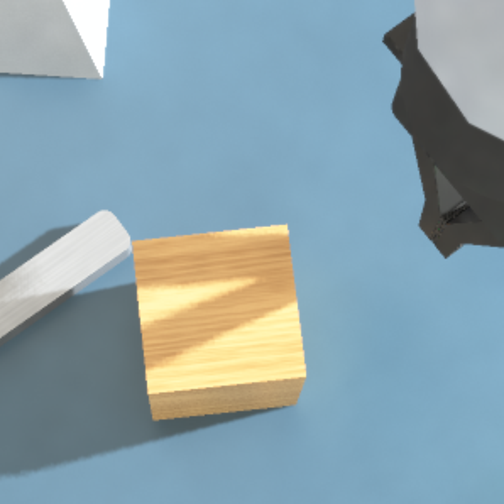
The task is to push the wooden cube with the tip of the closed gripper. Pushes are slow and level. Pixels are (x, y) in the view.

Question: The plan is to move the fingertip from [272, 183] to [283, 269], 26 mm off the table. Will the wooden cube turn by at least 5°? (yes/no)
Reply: yes

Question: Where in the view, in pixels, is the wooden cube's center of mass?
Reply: [217, 326]
